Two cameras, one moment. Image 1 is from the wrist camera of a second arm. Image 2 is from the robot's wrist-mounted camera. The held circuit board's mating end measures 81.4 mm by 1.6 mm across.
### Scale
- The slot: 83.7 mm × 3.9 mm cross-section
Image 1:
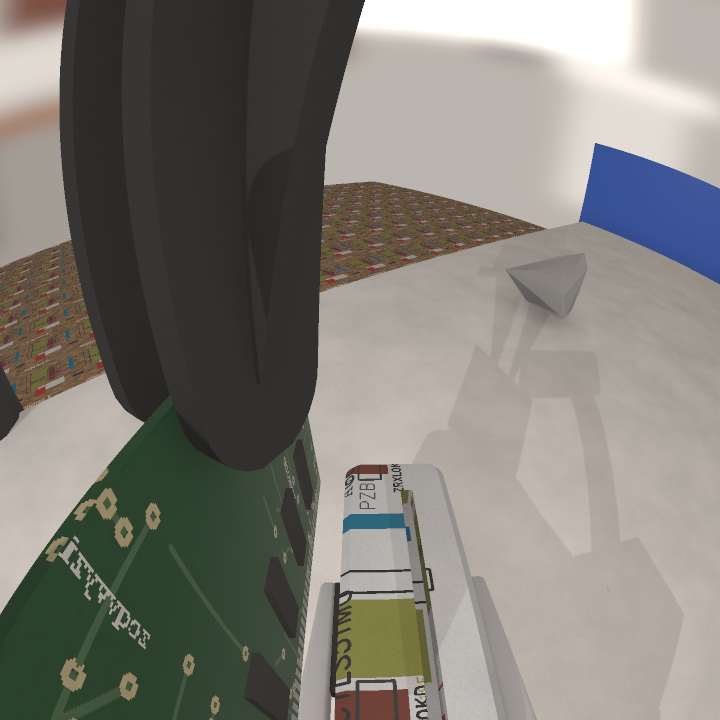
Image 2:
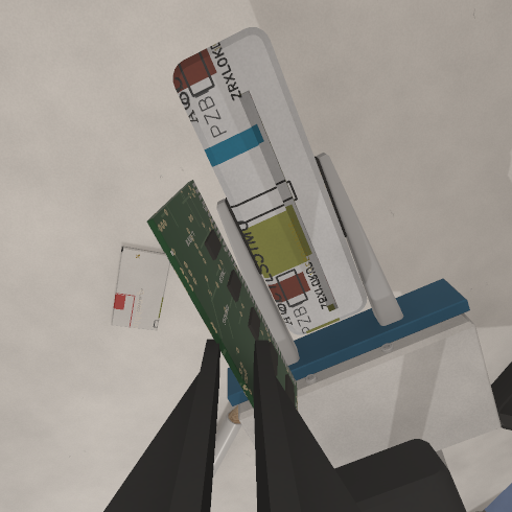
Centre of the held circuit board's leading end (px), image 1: (301, 625)
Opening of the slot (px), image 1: (422, 602)
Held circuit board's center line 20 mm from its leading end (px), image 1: (273, 560)
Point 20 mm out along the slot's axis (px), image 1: (434, 553)
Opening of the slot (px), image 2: (293, 211)
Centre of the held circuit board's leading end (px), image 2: (248, 291)
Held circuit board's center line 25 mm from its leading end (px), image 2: (242, 324)
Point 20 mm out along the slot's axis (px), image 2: (299, 224)
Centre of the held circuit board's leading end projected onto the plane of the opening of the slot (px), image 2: (247, 275)
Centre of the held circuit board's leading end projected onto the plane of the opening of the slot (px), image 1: (311, 659)
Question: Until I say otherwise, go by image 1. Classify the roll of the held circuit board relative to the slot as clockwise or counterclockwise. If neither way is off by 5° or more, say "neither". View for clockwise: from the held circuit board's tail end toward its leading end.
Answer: neither
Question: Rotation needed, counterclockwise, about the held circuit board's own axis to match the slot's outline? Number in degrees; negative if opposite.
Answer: -0.9
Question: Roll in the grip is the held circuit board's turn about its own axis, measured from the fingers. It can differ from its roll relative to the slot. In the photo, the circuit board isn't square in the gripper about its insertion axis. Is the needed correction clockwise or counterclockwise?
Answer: Clockwise
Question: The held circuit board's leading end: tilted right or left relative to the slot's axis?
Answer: Right
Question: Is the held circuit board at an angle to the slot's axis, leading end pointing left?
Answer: No
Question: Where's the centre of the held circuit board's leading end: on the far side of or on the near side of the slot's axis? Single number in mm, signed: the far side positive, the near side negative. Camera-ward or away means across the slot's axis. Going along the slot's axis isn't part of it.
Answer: -16.3
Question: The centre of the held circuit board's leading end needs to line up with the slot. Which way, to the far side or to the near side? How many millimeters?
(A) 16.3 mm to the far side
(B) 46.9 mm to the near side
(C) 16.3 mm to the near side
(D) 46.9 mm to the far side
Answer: A
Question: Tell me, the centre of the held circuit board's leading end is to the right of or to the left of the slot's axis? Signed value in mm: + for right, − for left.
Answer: -24.0
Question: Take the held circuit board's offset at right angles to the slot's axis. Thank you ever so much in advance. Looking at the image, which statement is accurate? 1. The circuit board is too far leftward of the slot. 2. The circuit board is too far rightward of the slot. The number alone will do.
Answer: 1
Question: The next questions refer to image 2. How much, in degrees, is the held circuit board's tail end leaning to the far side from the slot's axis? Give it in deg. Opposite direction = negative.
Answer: 1.0
